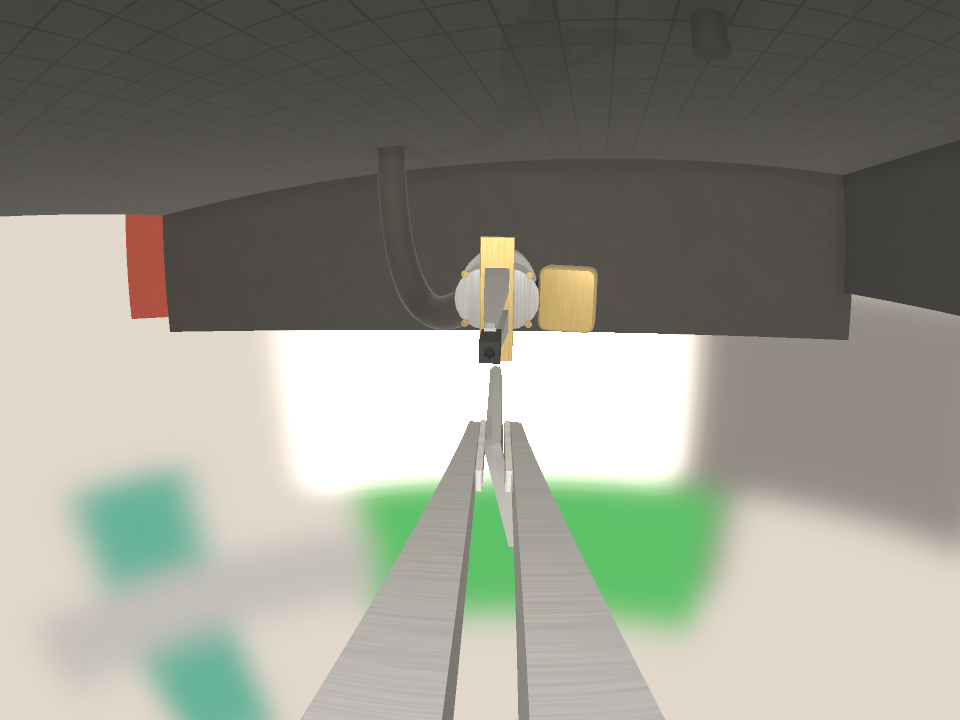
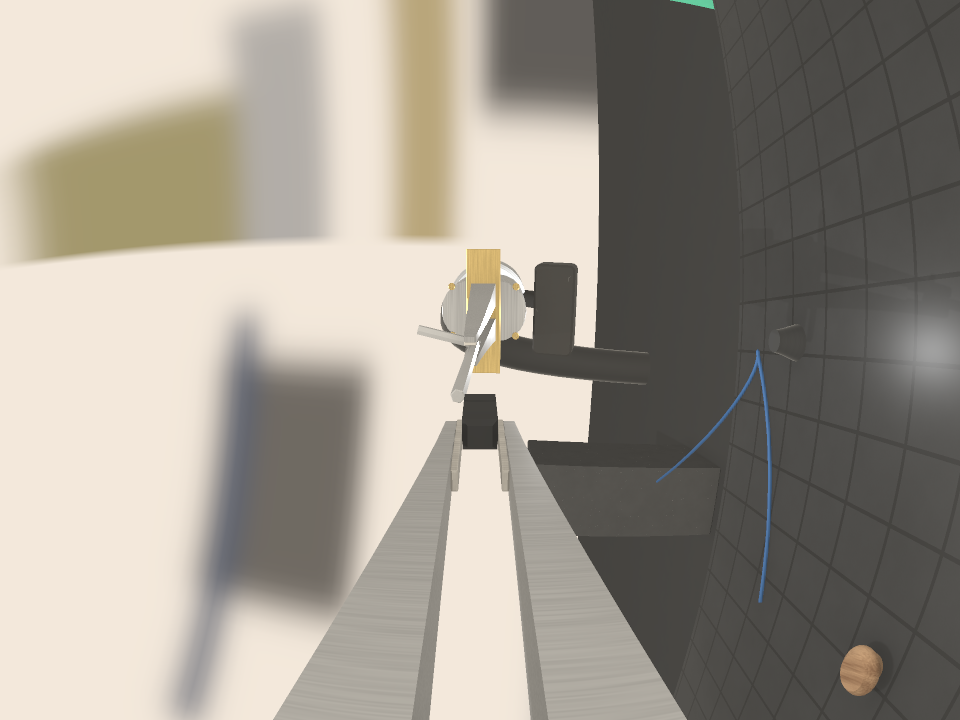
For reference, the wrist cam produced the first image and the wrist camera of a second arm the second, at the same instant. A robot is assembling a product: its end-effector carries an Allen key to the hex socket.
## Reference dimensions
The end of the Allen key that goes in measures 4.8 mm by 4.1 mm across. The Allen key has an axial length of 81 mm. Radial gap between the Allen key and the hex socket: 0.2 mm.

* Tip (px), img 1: (495, 370)
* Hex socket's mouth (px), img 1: (489, 352)
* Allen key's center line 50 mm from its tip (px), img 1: (494, 412)
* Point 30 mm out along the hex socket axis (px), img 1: (485, 375)
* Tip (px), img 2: (457, 396)
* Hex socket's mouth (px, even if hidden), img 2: (479, 407)
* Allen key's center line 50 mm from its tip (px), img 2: (470, 358)
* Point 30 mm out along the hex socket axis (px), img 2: (479, 381)
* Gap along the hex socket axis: 2 mm
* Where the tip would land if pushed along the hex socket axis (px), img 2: (457, 398)
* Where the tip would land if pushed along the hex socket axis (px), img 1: (496, 369)

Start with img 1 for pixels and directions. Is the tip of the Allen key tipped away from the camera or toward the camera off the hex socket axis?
Away

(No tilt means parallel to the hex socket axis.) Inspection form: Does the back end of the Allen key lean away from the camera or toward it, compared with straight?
The back end leans 3° toward the camera.

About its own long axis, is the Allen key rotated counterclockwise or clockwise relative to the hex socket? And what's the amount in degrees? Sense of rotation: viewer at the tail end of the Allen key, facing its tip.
Counterclockwise, 14 degrees

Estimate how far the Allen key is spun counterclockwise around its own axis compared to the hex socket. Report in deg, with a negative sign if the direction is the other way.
+14

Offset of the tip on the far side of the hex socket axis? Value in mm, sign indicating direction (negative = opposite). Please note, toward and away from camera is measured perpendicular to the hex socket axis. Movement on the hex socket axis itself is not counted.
+7

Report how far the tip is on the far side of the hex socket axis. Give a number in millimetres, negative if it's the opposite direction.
+7

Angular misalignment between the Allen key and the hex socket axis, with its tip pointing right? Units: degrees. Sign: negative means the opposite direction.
-1

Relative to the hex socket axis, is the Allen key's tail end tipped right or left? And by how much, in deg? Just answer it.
Right, 1 degree

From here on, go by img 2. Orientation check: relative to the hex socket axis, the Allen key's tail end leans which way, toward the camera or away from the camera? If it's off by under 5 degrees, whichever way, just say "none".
none
